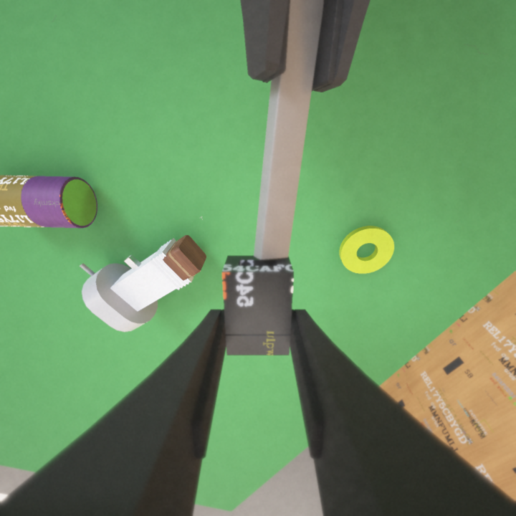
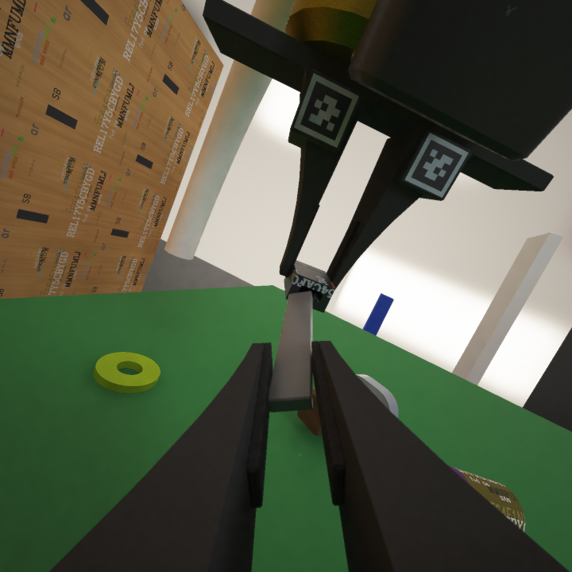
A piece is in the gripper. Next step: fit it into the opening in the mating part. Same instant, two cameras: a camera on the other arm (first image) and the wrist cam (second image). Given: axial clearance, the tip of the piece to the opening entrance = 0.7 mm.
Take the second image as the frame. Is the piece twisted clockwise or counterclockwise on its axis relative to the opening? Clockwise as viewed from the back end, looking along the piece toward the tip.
counterclockwise
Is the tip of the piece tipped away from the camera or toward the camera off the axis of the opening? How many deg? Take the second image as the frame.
0 degrees
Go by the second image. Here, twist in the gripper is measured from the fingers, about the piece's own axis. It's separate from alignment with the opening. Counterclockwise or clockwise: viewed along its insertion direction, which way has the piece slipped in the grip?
It has slipped counterclockwise in the grip.
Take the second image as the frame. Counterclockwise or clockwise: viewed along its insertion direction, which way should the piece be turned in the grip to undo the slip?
It should be turned clockwise in the grip.
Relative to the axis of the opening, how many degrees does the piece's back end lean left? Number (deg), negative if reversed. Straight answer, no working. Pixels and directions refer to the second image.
7
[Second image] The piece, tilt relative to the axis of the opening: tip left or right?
right
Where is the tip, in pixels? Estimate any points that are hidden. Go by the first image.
[271, 257]
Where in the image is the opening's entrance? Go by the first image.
[257, 263]
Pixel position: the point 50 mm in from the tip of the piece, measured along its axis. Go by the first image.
[300, 14]
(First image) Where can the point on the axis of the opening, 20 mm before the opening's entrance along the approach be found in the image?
[257, 177]
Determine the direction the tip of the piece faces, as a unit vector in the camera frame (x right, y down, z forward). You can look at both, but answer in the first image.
[-0.10, 0.96, 0.28]
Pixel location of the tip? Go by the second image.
[300, 296]
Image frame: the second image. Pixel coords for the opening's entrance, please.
[310, 293]
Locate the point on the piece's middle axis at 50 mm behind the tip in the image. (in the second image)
[291, 391]
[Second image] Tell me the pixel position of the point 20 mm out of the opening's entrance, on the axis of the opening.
[318, 316]
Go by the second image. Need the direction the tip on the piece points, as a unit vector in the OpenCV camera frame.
[0.09, -0.37, 0.93]
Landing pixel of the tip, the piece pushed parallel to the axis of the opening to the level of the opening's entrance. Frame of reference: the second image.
[300, 295]
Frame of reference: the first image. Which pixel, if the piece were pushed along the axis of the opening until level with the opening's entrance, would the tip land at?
[271, 260]
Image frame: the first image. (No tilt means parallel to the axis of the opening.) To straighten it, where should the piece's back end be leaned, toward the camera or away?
It should be leaned toward the camera.
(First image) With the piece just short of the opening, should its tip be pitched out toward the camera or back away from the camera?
Back away from the camera
